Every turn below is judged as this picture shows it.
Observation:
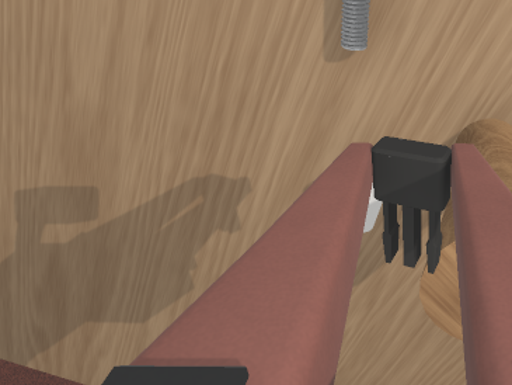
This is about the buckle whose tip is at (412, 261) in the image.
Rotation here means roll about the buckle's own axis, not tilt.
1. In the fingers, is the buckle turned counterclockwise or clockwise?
Clockwise

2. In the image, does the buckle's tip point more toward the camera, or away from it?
Away

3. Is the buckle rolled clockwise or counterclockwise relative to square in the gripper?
Clockwise
